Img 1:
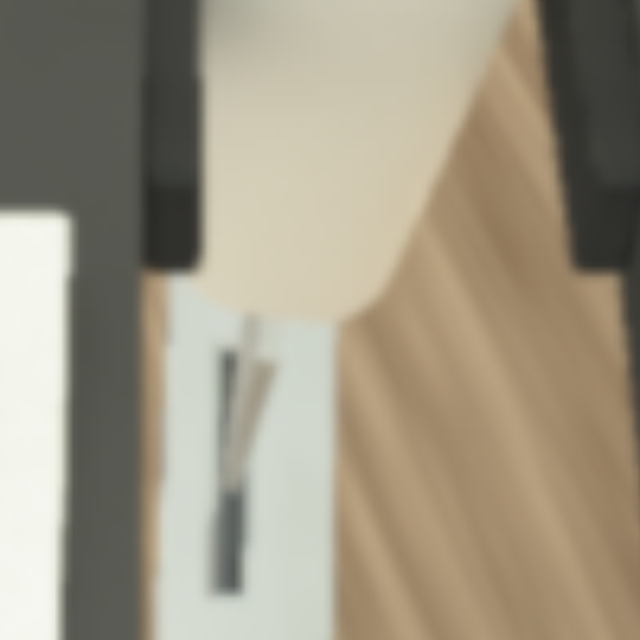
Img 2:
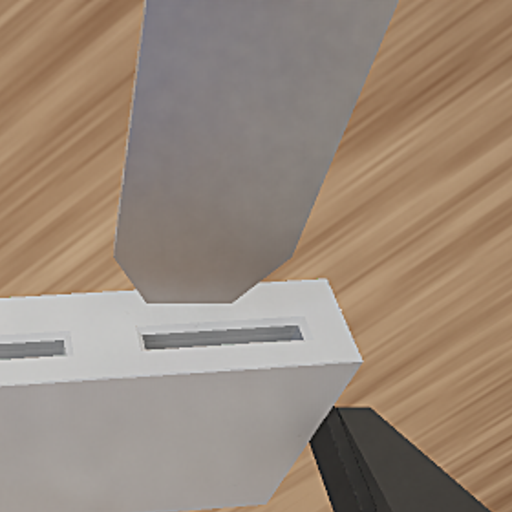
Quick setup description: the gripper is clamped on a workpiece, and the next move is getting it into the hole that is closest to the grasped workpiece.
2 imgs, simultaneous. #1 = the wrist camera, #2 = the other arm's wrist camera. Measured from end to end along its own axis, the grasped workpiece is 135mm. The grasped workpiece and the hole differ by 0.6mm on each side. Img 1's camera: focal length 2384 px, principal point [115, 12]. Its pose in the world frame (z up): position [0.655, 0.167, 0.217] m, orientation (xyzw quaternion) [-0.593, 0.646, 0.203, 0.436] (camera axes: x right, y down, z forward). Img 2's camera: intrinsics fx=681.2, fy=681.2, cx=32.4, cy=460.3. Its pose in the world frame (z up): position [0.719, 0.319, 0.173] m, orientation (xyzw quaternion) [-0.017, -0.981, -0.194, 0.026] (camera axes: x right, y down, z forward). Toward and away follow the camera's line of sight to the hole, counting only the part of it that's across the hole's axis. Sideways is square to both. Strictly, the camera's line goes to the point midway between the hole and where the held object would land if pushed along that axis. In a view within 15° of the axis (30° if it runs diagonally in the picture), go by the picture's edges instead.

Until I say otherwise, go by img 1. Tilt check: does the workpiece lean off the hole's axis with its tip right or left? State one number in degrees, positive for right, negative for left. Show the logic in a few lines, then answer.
Tip at [240, 386]
50 mm back along its center line: [275, 248]
If it were straight, that would be at [267, 260]
The difference has a component of 8.3 px right
At about 14.31 px/mm, that's 8.3 / 14.31 = 0.6 mm
Its back end leans asin(0.6 / 50) = 1° that way, so its tip points left
Answer: -1
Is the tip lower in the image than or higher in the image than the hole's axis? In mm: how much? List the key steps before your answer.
Tip at [240, 386], hole at [232, 468]
Gap along the axis ≈ 6.5 mm
Pushed straight in, it lands at [237, 398]
Its miss has a component of 69.4 px up in the image
Scale that way ≈ 10.92 px/mm
Offset = 69.4 / 10.92 = 6.4 mm
Answer: Higher, 6.4 mm
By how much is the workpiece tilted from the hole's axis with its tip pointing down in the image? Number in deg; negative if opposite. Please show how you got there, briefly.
Tip at [240, 386]
50 mm back along its center line: [275, 248]
If it were straight, that would be at [267, 260]
The difference has a component of 11.7 px up in the image
At about 14.01 px/mm, that's 11.7 / 14.01 = 0.8 mm
Its back end leans asin(0.8 / 50) = 1° that way, so its tip points down in the image
Answer: 1
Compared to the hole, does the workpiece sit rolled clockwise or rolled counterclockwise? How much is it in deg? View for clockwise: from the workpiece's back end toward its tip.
Clockwise, 5 degrees
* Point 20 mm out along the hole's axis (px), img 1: [240, 433]
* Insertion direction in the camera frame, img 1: [0.01, 0.32, 0.95]
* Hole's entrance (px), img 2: [224, 333]
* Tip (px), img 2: [189, 301]
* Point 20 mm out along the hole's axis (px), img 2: [270, 214]
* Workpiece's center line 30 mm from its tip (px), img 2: [252, 66]
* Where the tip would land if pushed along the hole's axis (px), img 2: [178, 334]
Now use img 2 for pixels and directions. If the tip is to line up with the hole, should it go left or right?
Right
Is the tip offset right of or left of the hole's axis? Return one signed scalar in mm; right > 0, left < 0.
-5.8
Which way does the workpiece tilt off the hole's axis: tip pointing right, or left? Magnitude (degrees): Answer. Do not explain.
Right, 1 degree
